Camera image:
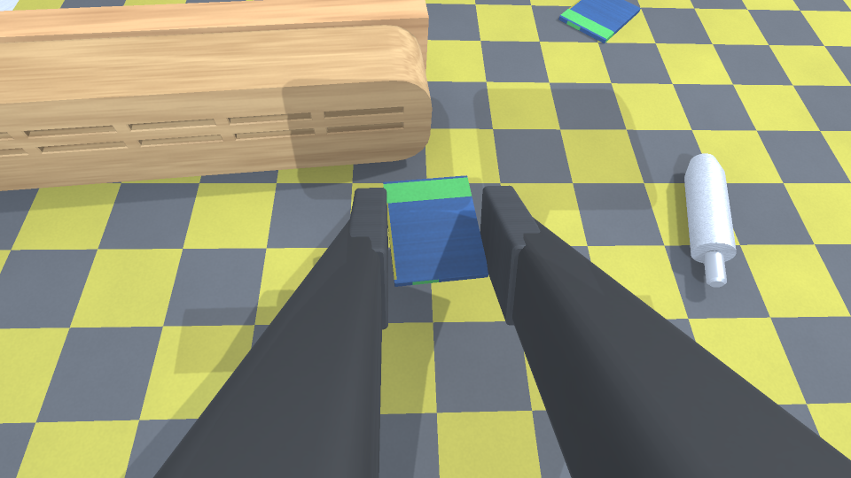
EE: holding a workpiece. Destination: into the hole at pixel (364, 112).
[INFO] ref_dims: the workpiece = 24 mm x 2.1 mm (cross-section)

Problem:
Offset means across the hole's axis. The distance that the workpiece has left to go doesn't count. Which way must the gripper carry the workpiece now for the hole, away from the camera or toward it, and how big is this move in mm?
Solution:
Toward the camera, 0.8 mm.

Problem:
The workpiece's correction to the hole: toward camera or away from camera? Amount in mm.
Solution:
Toward camera, 0.8 mm.

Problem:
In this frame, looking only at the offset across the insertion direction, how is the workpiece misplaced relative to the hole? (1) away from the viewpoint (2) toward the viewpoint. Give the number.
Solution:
1

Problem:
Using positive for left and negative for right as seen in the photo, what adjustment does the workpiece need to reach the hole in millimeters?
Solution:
+15.3 mm

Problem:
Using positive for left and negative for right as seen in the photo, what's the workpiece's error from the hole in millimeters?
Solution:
-15.3 mm
